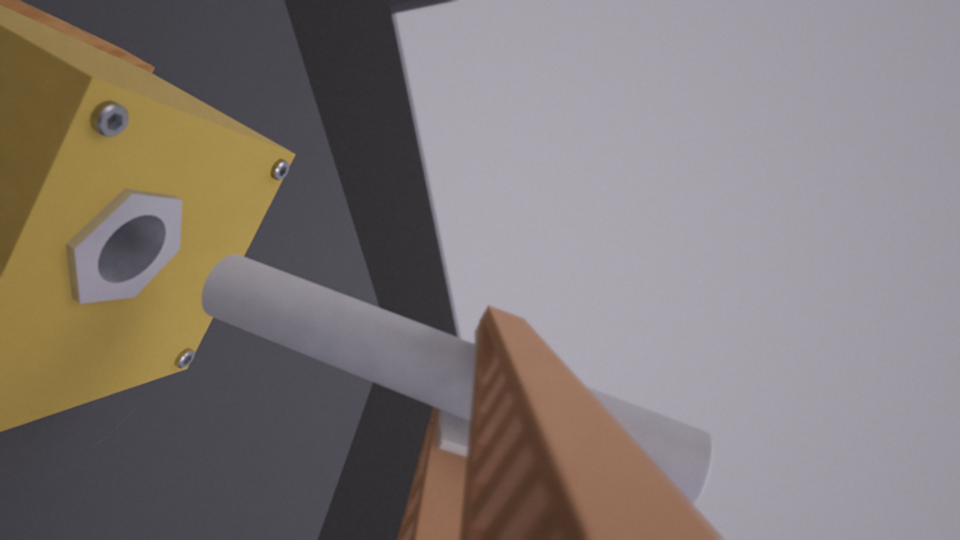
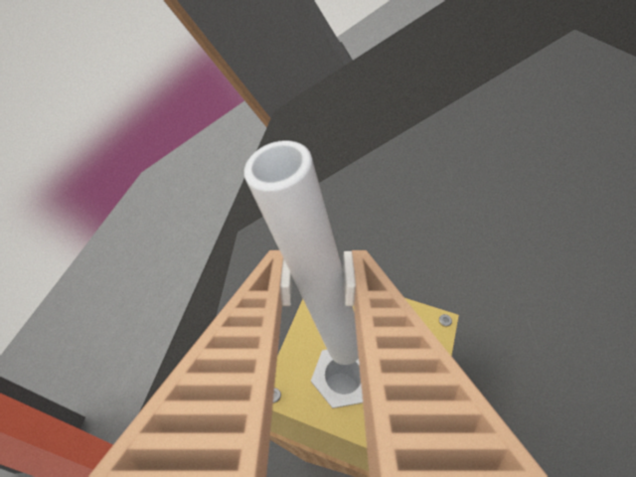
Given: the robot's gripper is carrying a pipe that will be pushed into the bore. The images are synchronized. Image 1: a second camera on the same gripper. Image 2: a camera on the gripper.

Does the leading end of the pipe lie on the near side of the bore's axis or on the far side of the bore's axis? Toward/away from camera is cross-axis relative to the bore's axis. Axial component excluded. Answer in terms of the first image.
far side
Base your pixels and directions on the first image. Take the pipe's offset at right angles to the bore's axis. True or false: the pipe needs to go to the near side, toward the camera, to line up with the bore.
True
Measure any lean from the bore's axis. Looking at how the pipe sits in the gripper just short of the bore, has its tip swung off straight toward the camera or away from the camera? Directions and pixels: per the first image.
Its tip has swung 7° away from the camera.
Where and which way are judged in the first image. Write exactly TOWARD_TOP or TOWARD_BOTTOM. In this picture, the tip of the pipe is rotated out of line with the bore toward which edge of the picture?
TOWARD_BOTTOM
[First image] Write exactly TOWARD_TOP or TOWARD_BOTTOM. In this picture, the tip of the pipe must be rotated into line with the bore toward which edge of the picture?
TOWARD_TOP
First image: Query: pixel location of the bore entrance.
x=133, y=249
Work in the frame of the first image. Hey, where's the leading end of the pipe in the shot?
x=226, y=285
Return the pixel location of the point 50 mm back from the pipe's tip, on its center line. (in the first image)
x=442, y=370
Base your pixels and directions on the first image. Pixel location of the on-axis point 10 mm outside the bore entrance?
x=173, y=272
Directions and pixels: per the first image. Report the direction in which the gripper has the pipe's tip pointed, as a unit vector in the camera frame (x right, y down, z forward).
[-0.93, -0.33, 0.17]
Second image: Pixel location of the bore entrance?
x=343, y=374
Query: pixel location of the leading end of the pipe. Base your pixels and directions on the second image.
x=345, y=347
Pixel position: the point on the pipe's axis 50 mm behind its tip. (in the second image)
x=322, y=285
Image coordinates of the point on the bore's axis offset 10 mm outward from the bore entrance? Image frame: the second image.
x=344, y=367
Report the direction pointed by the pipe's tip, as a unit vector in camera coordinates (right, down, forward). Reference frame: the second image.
[0.19, 0.58, 0.79]
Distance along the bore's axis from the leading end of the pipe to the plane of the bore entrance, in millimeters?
18.8 mm
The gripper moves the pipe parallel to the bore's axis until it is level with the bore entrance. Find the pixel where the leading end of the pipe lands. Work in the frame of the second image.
x=343, y=363
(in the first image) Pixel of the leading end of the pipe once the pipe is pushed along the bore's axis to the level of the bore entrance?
x=153, y=242
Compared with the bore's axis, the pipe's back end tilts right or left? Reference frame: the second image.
left
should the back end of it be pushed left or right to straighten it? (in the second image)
right
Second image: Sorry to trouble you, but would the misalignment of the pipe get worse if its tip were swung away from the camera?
Yes
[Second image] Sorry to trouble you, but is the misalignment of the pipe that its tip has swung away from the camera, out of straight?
Yes
